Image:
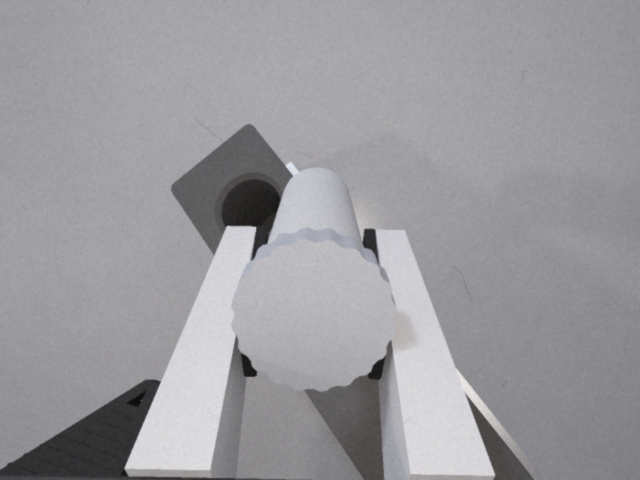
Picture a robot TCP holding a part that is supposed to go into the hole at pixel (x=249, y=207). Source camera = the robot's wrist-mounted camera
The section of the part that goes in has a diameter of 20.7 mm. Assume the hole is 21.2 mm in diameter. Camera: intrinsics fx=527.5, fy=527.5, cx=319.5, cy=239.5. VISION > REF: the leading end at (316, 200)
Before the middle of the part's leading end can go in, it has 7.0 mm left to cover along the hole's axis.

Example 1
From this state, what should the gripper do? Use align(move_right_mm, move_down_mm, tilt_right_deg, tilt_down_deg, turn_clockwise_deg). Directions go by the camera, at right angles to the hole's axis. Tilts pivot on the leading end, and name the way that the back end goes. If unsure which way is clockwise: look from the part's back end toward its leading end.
align(-24.8, -2.0, -12, -32, 0)

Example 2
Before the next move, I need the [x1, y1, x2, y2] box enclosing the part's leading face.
[286, 170, 346, 229]

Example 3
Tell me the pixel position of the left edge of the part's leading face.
(286, 204)

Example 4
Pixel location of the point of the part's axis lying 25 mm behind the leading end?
(316, 221)

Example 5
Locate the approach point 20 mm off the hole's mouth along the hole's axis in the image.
(224, 186)

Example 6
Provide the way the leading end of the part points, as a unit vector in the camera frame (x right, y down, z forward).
[0.00, -0.29, 0.96]

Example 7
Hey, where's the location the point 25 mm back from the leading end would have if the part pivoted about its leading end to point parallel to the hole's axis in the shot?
(292, 170)

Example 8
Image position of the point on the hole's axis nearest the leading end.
(240, 200)

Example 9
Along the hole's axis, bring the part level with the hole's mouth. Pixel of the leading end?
(322, 207)
